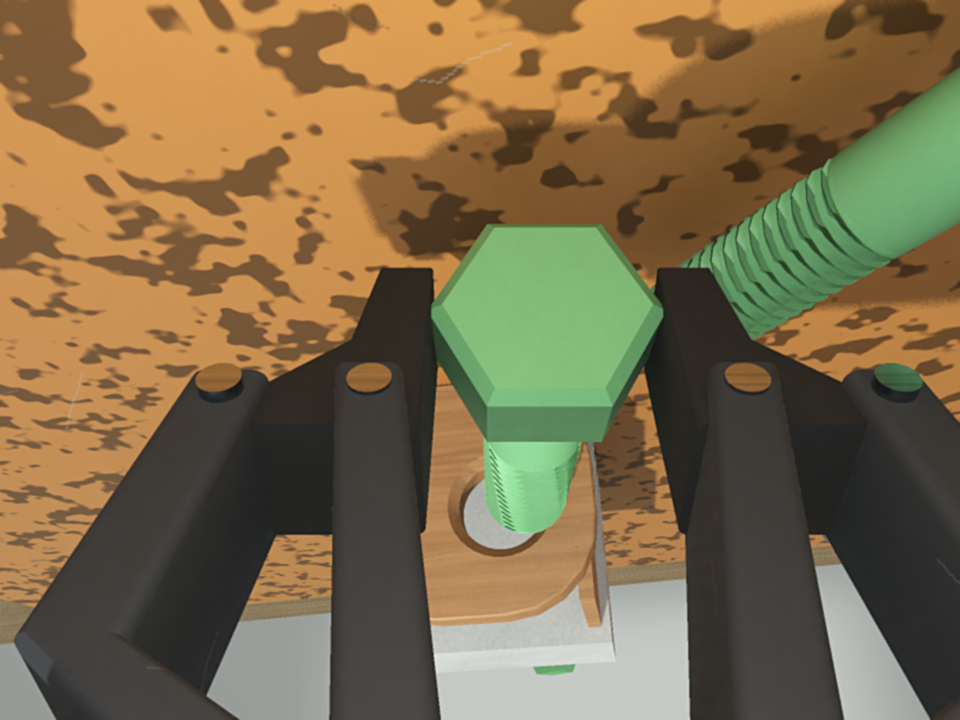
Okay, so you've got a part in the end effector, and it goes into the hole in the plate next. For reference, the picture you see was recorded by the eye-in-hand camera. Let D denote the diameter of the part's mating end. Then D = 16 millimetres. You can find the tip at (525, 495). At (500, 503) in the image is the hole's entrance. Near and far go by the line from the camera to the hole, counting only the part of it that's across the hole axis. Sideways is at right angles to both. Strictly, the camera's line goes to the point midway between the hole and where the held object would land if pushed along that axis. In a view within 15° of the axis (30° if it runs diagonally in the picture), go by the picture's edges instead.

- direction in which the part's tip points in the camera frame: [0.00, 0.44, 0.90]
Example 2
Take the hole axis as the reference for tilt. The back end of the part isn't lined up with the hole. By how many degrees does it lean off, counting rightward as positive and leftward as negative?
+8°
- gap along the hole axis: 5 mm
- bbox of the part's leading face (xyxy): [488, 460, 563, 531]
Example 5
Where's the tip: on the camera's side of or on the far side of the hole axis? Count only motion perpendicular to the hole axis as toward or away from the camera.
camera's side
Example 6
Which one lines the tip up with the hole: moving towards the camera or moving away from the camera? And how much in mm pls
away, 2 mm
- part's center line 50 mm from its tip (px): (537, 390)
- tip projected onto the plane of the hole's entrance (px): (528, 502)
